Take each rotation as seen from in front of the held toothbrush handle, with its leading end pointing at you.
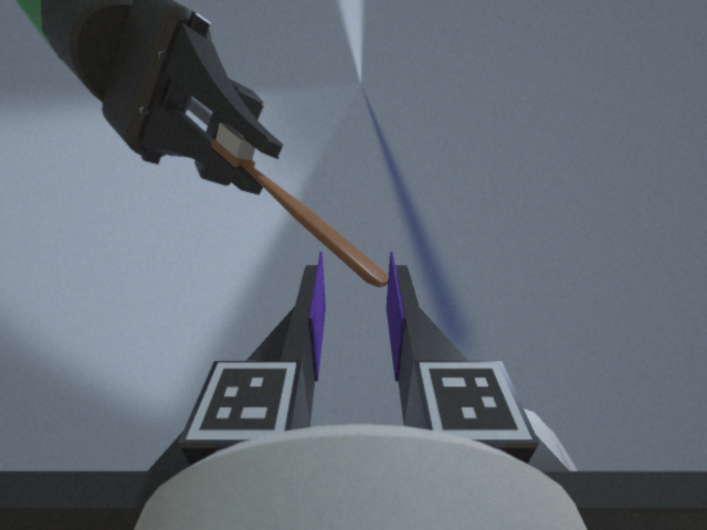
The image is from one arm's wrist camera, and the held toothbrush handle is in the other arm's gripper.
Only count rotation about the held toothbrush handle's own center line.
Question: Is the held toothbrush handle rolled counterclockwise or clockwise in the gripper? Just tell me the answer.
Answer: counterclockwise
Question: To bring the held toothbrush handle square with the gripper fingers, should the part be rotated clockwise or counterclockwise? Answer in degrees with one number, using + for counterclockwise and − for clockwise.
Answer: -10
